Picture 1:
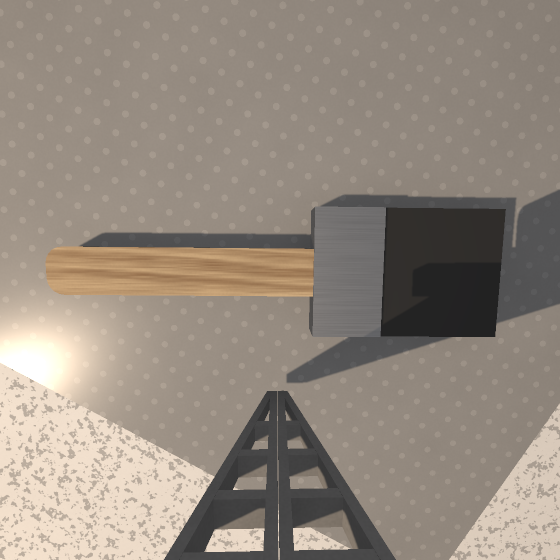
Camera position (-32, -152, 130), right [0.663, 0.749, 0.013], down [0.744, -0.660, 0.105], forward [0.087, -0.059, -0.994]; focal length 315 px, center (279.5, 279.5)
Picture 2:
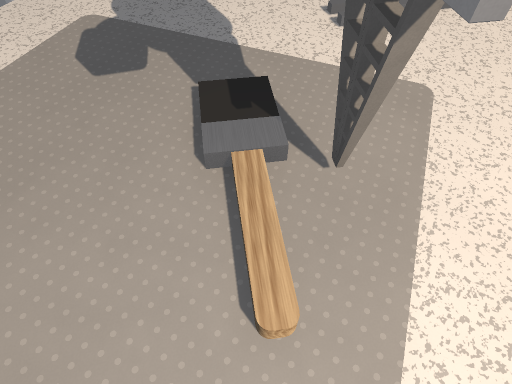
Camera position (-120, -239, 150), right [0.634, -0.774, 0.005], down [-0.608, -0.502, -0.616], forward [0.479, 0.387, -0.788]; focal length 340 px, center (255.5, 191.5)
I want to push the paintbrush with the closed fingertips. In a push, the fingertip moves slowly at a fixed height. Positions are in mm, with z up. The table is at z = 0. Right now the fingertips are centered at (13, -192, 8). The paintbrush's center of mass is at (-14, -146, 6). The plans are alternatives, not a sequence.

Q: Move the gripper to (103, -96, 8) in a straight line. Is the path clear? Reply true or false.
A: true

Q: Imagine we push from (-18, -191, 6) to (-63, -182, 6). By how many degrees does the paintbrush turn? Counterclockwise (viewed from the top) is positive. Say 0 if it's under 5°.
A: -14

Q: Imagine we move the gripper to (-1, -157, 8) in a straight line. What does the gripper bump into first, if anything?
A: The paintbrush

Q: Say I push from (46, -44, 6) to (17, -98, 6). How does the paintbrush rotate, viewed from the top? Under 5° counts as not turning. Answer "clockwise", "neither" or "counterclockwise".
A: neither

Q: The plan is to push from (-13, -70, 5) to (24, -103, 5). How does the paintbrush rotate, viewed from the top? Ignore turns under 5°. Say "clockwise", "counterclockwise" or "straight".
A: clockwise

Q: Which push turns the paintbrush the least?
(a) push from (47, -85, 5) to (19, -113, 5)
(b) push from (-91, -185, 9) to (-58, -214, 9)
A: (a)

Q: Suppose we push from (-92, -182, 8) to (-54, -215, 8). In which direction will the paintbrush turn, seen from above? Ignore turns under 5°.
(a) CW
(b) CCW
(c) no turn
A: b

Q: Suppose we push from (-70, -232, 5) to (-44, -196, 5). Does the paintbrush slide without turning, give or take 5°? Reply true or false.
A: true

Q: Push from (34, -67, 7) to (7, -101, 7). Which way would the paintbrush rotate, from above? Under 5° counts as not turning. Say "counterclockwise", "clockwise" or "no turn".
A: no turn

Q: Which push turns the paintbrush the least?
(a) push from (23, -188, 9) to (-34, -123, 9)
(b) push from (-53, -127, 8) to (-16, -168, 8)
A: (a)

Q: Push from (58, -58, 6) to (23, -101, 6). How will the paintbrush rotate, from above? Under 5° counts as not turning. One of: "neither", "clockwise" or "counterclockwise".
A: neither
